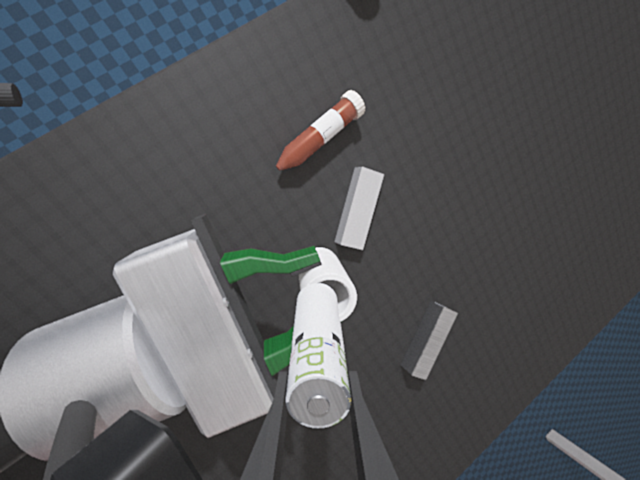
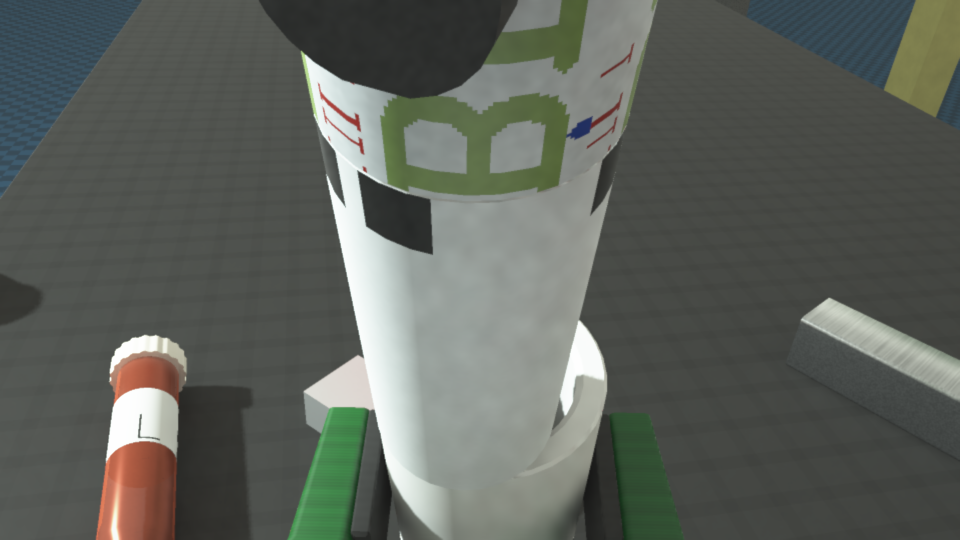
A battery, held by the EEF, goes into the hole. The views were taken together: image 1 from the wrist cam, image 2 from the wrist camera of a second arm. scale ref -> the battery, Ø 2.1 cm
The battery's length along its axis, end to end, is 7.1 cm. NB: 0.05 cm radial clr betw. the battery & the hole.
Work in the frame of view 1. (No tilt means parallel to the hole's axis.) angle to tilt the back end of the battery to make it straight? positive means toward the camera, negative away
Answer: +2°
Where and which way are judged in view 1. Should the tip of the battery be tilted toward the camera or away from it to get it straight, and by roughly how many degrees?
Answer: Away from the camera, 2°
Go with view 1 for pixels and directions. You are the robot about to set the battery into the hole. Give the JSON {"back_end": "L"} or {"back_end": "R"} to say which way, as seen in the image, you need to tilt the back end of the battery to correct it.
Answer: {"back_end": "R"}
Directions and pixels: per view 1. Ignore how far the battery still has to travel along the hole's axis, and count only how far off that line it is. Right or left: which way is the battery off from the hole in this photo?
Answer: It's off to the left.
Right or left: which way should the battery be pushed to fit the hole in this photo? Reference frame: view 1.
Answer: It should be pushed to the right.
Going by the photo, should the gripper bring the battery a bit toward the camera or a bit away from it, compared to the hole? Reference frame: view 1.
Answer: A bit away from the camera, 2.3 mm.
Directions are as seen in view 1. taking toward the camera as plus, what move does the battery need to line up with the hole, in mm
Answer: -2.3 mm
